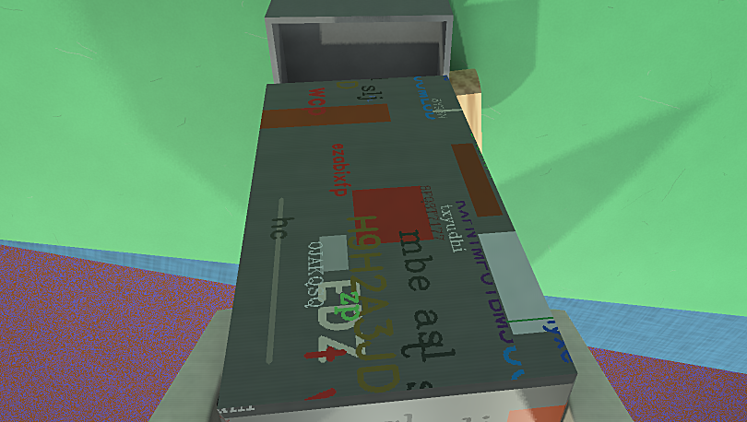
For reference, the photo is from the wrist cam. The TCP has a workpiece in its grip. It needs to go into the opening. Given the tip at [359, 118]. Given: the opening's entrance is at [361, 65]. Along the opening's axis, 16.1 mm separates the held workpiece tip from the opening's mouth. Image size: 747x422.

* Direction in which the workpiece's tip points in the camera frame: [-0.11, -0.61, 0.78]

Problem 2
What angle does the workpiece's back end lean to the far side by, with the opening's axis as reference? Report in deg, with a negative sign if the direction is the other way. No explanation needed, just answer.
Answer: -1

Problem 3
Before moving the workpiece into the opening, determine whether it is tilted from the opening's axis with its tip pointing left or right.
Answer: Left
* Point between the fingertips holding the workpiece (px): [391, 325]
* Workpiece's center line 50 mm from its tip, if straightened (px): [357, 258]
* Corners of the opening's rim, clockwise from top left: [271, 23], [446, 21], [441, 103], [283, 106]

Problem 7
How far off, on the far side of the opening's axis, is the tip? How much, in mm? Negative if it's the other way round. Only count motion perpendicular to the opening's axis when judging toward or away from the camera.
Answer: 6.9

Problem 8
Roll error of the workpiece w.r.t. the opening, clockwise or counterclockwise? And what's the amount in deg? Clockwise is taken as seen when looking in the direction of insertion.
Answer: 0°

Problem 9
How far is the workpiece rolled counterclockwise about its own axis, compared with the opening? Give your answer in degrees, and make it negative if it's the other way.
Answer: 0

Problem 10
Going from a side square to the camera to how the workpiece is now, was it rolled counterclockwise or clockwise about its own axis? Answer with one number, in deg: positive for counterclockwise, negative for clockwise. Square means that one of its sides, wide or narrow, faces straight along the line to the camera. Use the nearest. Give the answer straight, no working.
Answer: -4
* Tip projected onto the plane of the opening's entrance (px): [360, 89]
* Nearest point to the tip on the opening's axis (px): [360, 94]
